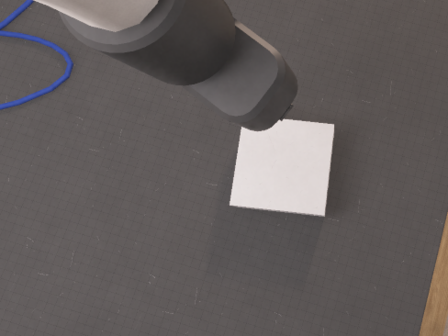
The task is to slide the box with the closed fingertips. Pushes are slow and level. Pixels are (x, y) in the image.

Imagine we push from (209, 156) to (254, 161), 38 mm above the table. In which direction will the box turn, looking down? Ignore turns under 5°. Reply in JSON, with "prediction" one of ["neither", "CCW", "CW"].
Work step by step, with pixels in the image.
In the image, it goes mostly right.
The center of mass is at (284, 166).
The push's line passes through the center of mass.
Pushing right, through the center of mass, slides it with almost no turn.
Answer: {"prediction": "neither"}
